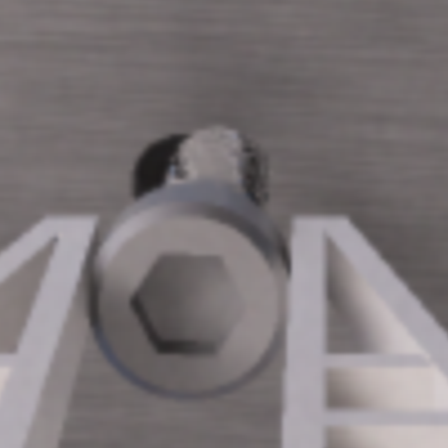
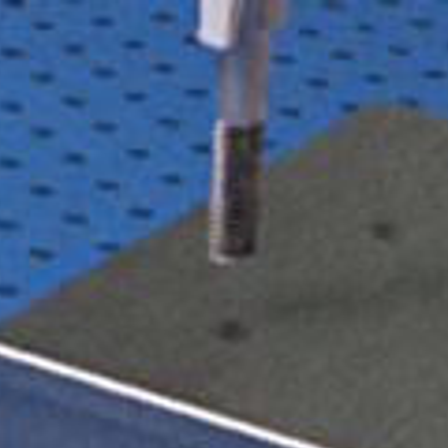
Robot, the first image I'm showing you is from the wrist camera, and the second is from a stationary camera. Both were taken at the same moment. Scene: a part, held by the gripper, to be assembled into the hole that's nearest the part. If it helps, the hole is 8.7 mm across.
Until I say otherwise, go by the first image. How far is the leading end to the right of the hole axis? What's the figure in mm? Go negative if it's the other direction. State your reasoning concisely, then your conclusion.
Leading end at (220, 174), hole at (183, 184)
Gap along the axis ≈ 10.8 mm
Pushed straight in, it lands at (225, 144)
Its miss has a component of 43.1 px to the right
Scale that way ≈ 11.9 px/mm
Offset = 43.1 / 11.9 = 3.6 mm
Final answer: +3.6
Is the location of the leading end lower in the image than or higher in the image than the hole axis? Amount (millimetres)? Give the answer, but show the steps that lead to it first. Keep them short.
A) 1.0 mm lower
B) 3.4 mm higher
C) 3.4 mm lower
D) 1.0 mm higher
Leading end at (220, 174), hole at (183, 184)
Gap along the axis ≈ 10.8 mm
Pushed straight in, it lands at (225, 144)
Its miss has a component of 40.0 px toward the top of the picture
Scale that way ≈ 11.6 px/mm
Offset = 40.0 / 11.6 = 3.4 mm
Final answer: B
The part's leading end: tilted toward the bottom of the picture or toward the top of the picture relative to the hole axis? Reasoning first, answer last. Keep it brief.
Leading end at (220, 174)
30 mm back along its center line: (201, 252)
If it were straight, that would be at (200, 279)
The difference has a component of 27.5 px toward the top of the picture
At about 14.44 px/mm, that's 27.5 / 14.44 = 1.9 mm
Its back end leans asin(1.9 / 30) = 4° that way, so its leading end points toward the bottom of the picture
Final answer: down
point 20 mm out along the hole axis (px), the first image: (168, 247)
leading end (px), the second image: (231, 255)
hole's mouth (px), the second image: (233, 331)
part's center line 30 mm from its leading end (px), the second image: (243, 71)
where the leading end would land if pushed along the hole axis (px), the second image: (222, 318)
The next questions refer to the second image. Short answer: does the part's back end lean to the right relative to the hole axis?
no
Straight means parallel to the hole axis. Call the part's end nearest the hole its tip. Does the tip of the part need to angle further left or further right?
Further left
